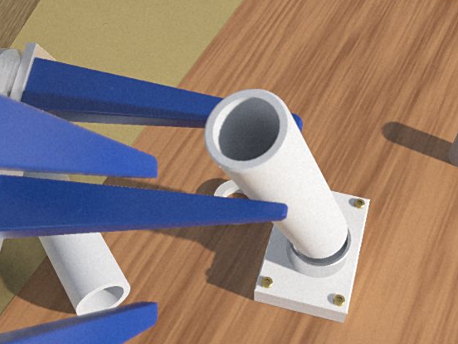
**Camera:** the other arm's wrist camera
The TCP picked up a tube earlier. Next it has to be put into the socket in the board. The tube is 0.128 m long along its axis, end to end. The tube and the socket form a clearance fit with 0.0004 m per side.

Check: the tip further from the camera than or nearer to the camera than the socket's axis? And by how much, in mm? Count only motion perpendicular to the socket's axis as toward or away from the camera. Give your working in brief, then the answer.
Tip at [319, 230], socket at [319, 237]
Gap along the axis ≈ 9.0 mm
Pushed straight in, it lands at [317, 238]
Its miss has a component of 1.8 px nearer to the camera
Scale that way ≈ 1.63 px/mm
Offset = 1.8 / 1.63 = 1.1 mm
=> Nearer, 1.1 mm

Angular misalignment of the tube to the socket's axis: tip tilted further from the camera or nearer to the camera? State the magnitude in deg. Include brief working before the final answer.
Tip at [319, 230]
50 mm back along its center line: [298, 201]
If it were straight, that would be at [329, 175]
The difference has a component of 27.0 px nearer to the camera
At about 1.86 px/mm, that's 27.0 / 1.86 = 14.5 mm
Its tail end leans asin(14.5 / 50) = 17° that way, so its tip points further from the camera
=> Further, 17°

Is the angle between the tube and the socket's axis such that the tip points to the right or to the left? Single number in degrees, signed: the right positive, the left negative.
13
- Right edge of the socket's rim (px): [347, 243]
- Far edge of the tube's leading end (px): [322, 203]
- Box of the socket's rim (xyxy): [291, 213, 347, 262]
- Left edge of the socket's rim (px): [291, 232]
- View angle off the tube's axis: 18°
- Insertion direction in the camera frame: [-0.03, 0.53, 0.85]
